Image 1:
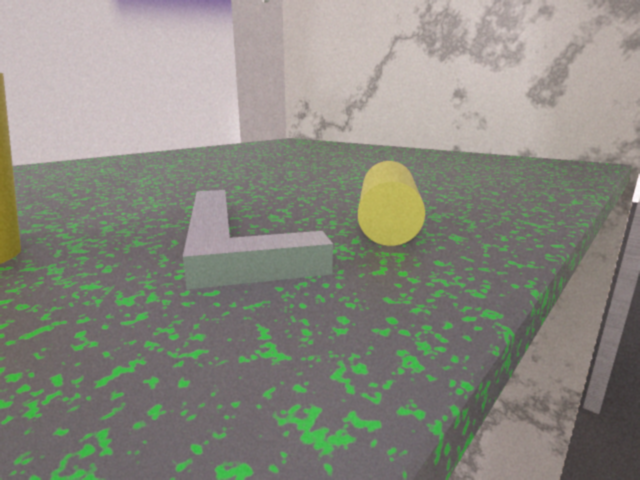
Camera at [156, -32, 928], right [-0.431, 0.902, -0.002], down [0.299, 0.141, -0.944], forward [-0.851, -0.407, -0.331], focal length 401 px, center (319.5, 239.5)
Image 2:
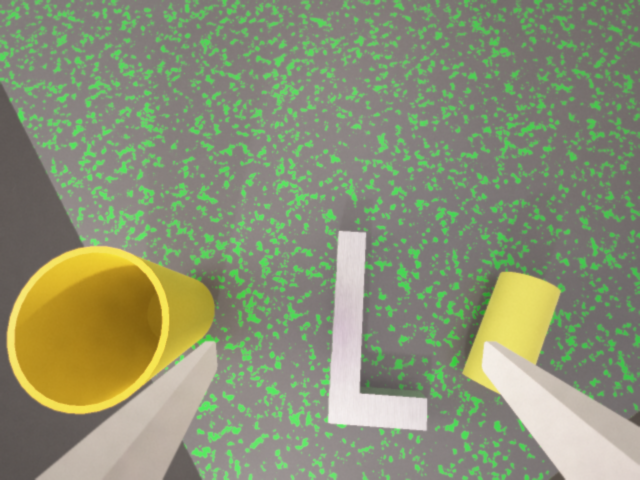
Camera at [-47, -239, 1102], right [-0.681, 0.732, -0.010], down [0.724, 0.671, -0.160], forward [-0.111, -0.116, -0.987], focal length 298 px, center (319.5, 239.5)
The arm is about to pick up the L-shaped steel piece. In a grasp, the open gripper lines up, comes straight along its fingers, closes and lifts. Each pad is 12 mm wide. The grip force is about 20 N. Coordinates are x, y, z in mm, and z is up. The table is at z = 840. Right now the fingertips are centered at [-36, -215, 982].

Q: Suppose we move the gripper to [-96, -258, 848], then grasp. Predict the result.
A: It swings in the fingers, since they grip too far from its center of mass.

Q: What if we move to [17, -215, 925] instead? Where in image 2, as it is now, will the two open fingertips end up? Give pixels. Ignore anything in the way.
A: [184, 404] and [369, 404]

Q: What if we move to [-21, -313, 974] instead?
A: [47, 218] and [275, 217]

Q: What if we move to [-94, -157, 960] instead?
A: [412, 337] and [638, 336]

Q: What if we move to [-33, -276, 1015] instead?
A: [28, 240] and [371, 239]

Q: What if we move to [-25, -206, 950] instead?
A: [236, 369] and [447, 369]

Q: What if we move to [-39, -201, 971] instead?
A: [255, 366] and [501, 366]
